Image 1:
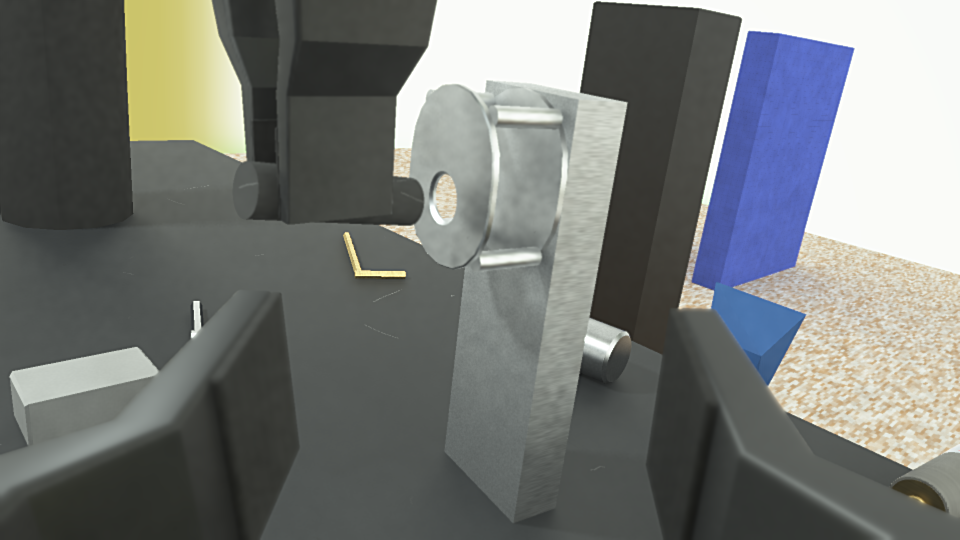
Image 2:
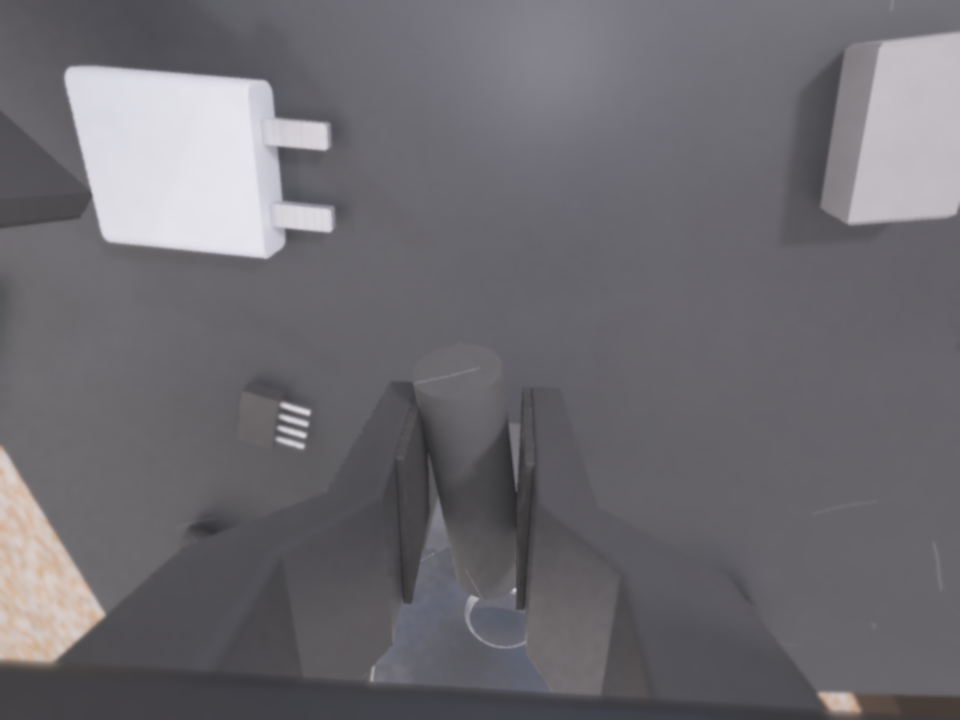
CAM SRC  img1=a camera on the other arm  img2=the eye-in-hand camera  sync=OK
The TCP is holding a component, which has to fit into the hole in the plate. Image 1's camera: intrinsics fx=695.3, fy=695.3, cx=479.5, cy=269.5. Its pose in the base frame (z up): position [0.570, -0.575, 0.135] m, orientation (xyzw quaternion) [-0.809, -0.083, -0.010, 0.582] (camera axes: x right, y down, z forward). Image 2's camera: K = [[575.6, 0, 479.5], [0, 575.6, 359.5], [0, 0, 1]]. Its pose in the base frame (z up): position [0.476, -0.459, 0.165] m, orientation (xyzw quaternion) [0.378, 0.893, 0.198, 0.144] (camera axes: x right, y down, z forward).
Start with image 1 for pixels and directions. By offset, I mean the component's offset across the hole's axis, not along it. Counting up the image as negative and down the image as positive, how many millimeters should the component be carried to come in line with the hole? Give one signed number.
-0.7 mm
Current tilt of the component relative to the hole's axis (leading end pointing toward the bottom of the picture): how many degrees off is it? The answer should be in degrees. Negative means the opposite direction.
5
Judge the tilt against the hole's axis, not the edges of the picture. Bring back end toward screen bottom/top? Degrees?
Toward screen bottom, 5°
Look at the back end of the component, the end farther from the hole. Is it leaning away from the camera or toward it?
Toward it
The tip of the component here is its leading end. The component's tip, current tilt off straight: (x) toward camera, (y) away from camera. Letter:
y
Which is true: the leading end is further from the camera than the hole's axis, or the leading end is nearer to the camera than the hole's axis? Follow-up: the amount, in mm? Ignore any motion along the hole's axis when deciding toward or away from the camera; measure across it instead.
2.8 mm nearer
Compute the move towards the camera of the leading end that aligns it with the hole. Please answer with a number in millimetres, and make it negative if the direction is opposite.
-2.8
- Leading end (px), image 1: (409, 201)
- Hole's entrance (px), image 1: (442, 198)
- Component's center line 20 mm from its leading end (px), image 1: (338, 196)
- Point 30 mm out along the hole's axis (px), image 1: (332, 202)
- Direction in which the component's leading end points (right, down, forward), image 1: [0.73, -0.01, 0.69]
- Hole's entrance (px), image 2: (503, 613)
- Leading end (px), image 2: (490, 567)
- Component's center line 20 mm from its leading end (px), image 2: (476, 486)
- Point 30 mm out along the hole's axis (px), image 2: (514, 483)
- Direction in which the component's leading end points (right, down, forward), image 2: [0.11, 0.82, 0.56]
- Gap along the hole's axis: 11.2 mm
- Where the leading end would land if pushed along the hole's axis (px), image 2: (487, 611)
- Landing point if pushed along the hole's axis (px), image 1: (448, 200)
